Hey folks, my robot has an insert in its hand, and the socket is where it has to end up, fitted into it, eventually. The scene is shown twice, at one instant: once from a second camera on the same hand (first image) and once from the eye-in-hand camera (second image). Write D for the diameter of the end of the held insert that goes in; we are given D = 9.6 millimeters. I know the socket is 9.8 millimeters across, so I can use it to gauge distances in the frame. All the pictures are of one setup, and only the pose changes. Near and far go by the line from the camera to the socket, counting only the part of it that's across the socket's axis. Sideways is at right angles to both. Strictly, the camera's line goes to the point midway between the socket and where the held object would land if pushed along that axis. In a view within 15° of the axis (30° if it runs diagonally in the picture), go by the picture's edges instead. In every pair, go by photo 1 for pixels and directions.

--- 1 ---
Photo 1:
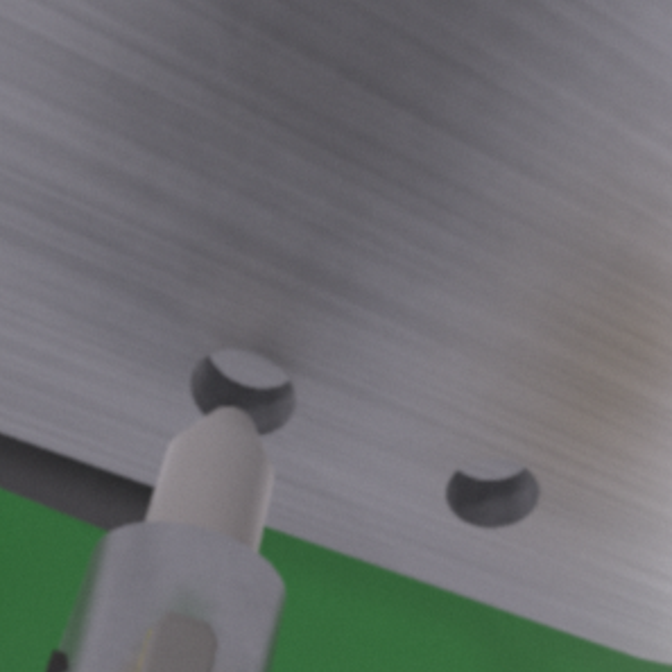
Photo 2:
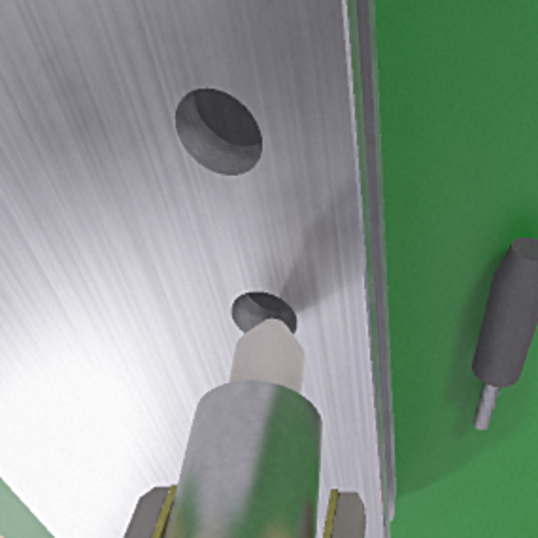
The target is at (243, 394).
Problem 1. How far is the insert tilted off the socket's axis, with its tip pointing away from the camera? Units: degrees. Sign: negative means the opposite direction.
-6

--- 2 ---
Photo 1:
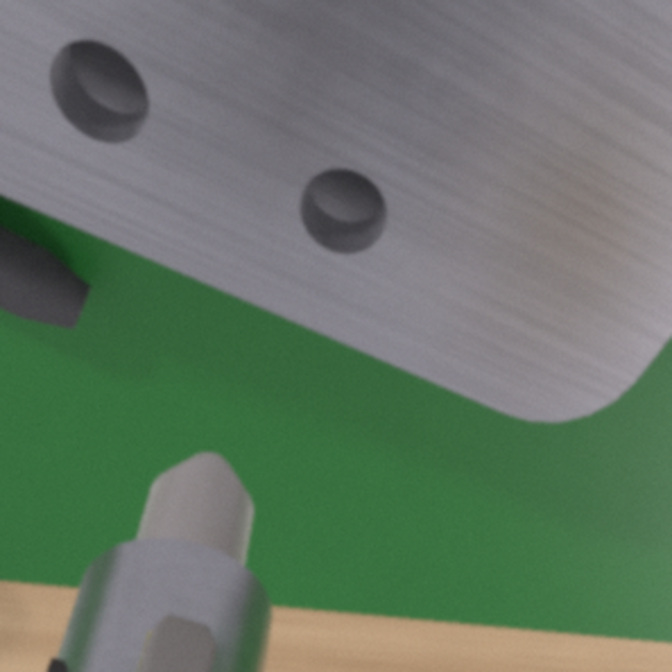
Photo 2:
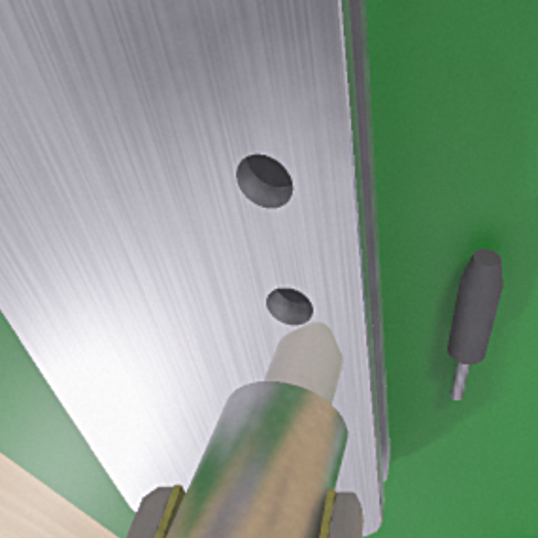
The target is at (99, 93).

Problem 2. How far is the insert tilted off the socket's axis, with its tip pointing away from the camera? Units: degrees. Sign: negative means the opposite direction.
+3

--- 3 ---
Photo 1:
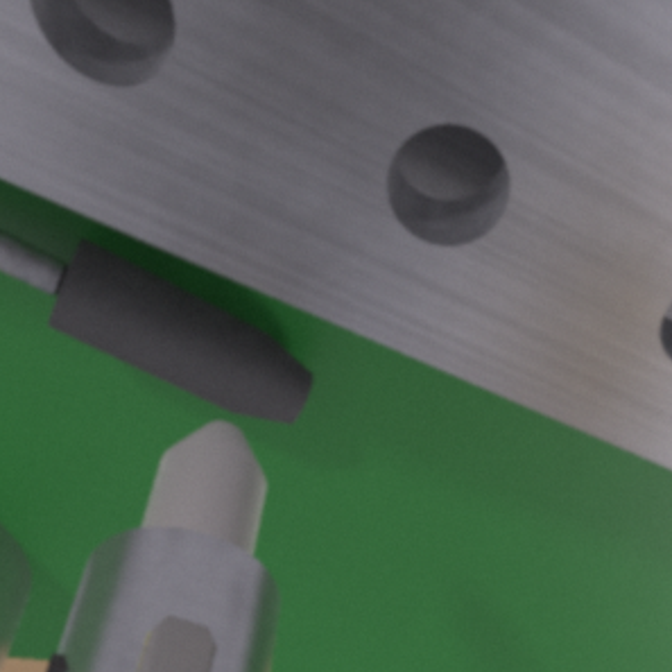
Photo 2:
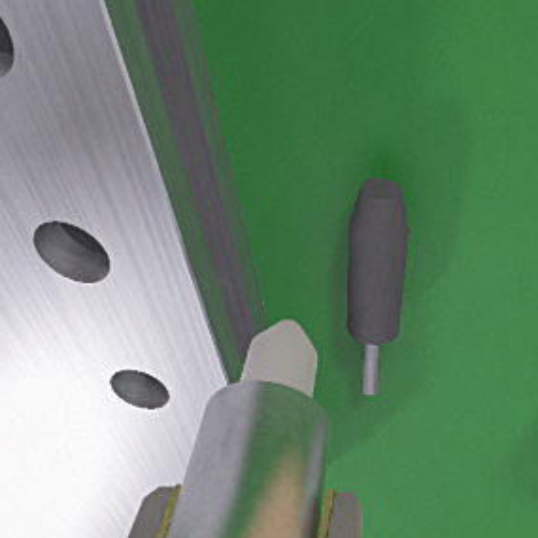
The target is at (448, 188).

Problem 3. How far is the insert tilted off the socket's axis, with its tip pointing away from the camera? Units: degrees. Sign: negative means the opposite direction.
-2
